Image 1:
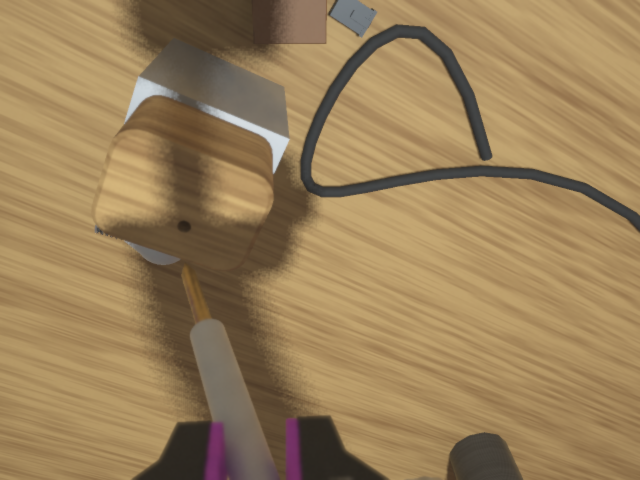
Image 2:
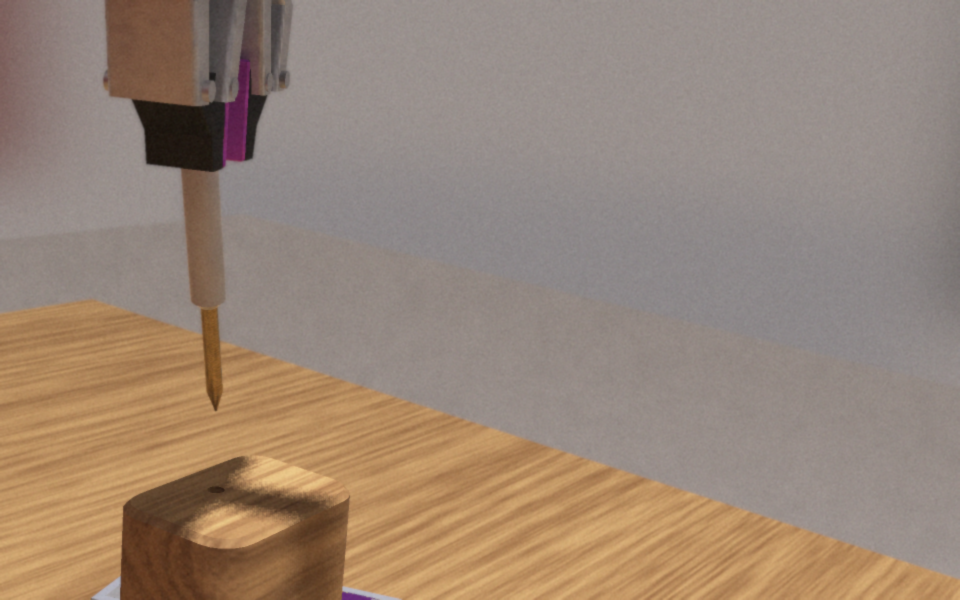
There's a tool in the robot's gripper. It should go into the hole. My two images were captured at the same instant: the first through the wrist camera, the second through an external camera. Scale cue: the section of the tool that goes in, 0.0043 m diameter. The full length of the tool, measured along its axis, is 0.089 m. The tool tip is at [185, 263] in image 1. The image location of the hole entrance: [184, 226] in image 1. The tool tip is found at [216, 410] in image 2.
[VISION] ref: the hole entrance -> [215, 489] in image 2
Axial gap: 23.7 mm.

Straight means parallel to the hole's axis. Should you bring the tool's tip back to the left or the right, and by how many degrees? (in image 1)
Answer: The right, 16°

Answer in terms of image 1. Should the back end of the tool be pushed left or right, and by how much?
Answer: Left, 16°

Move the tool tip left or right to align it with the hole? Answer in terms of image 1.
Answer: Left

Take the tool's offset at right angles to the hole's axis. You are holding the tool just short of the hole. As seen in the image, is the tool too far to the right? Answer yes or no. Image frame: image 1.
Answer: Yes
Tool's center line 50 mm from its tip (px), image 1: [221, 375]
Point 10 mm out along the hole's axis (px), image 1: [179, 241]
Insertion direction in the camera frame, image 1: [-0.09, -0.49, 0.87]
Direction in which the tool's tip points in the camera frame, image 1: [-0.37, -0.47, 0.80]
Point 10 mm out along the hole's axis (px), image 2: [217, 455]
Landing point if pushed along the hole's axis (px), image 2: [211, 494]
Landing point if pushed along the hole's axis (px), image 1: [194, 226]

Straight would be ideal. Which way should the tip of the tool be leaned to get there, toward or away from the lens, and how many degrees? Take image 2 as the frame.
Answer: Toward the lens, 16°

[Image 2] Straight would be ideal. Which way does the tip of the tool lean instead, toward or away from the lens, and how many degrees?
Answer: Away from the lens, 16°
